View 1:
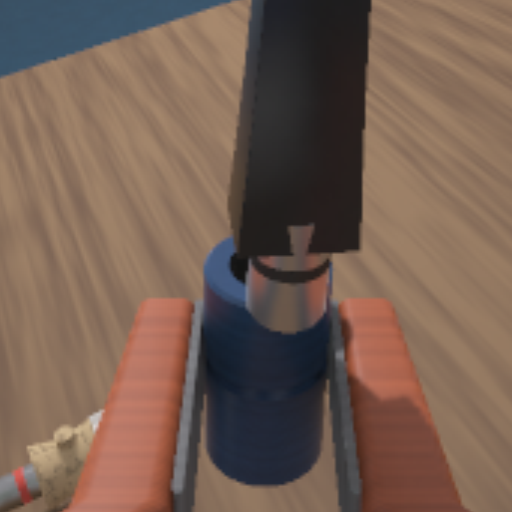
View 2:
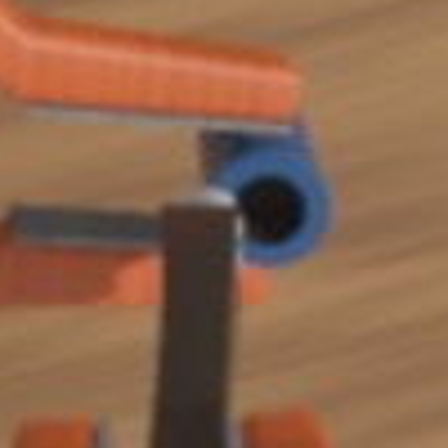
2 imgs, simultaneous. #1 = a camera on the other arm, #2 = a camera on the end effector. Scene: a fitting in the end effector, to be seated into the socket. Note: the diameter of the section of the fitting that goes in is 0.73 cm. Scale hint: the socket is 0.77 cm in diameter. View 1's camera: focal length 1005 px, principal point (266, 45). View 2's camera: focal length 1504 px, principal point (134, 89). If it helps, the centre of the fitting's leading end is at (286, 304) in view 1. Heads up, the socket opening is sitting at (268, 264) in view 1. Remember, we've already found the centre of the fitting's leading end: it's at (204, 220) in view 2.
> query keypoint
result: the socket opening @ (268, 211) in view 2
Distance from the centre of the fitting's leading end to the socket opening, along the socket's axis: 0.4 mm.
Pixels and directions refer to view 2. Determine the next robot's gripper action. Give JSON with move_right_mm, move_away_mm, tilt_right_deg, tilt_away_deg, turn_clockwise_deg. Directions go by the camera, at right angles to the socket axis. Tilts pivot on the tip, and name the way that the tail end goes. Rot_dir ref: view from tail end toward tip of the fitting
{"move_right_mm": 6.4, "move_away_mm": 0.3, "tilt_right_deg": 4, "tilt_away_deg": -1, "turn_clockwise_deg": 0}
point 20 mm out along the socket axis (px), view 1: (273, 79)
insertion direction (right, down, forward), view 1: [-0.02, 0.90, 0.43]
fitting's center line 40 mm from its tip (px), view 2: (192, 428)
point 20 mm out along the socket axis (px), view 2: (288, 294)
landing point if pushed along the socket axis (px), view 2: (204, 218)
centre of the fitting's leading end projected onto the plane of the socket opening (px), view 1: (285, 308)
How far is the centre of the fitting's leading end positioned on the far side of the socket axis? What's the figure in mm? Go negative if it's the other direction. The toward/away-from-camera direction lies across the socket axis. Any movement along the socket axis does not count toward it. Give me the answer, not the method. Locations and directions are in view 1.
-6.2
